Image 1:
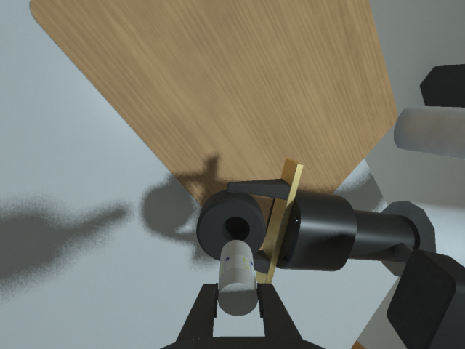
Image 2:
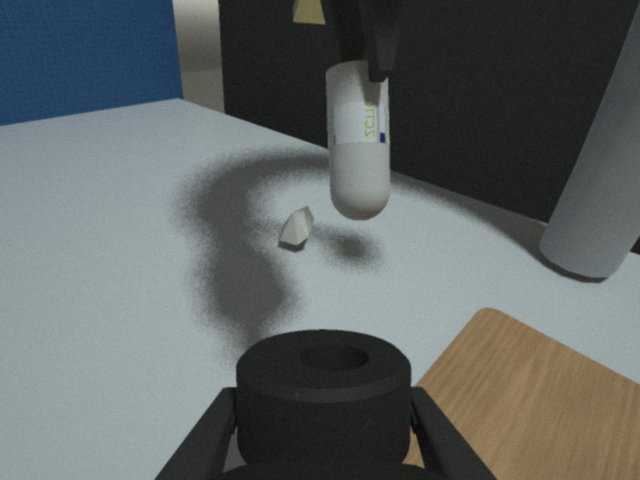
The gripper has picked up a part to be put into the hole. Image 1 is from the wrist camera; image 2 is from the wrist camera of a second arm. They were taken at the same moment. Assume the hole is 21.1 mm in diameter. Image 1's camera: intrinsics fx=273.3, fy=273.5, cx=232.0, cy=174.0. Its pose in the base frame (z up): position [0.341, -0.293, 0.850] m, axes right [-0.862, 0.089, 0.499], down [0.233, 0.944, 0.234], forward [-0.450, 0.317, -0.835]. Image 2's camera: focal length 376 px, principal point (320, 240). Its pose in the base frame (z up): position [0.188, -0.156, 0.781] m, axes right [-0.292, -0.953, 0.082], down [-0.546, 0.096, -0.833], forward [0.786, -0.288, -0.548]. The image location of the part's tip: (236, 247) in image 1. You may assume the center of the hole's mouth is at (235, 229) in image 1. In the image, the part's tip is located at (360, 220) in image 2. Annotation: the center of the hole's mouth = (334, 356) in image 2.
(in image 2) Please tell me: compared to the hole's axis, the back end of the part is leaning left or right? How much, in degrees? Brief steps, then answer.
Tip at (360, 220)
30 mm back along its center line: (357, 118)
If it were straight, that would be at (361, 118)
The difference has a component of 3.5 px left
At about 3.42 px/mm, that's 3.5 / 3.42 = 1.0 mm
Its back end leans asin(1.0 / 30) = 2° that way, so its tip points right
Final answer: left, 2 degrees
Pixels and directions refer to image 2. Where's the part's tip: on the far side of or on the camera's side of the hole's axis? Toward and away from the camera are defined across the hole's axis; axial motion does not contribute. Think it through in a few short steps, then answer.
Image 2: tip at (360, 220), hole at (334, 356)
Image 1: tip at (236, 247), hole at (235, 229)
Let g be the gap along the axis, d the offset away from image 2's camera, and s the offset to the right in image 2
s ≈ 7.7 mm
In image 2 it looks 39.1 mm out along the axis: 0.93 g + 0.36 d - 0.01 s = 39.1
In image 1 it looks -0.1 mm across the axis (right is positive): -0.95 d + 0.31 s = -0.1
Solving: g = 41.1 mm, d = 2.6 mm
Final answer: far side
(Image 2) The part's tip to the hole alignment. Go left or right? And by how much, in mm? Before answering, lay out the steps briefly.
Tip at (360, 220), hole at (334, 356)
Gap along the axis ≈ 41.0 mm
Pushed straight in, it lands at (359, 353)
Its miss has a component of 25.3 px right
Scale that way ≈ 3.29 px/mm
Offset = 25.3 / 3.29 = 7.7 mm
Final answer: left, 7.7 mm
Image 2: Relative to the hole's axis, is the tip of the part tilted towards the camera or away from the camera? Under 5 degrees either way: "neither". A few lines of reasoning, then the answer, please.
If it were straight, the part would be seen about 89° from end-on
It's seen about 88° from end-on
Its back end leans 89 - 88 = 1° towards the camera, so its tip points away from the camera
Final answer: neither
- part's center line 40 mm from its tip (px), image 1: (237, 295)
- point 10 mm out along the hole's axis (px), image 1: (236, 236)
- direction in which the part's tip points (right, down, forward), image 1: [0.00, -0.28, 0.96]
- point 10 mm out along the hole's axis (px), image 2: (334, 323)
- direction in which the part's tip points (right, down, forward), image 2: [0.04, 1.00, 0.08]
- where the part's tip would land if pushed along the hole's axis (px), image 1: (235, 219)
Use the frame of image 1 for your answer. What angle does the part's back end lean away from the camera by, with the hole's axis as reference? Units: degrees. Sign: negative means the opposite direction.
2
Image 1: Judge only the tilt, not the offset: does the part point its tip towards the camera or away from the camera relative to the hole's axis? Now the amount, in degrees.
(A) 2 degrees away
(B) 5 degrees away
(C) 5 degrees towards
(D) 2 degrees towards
D
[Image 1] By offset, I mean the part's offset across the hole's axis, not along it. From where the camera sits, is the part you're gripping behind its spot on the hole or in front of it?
In front
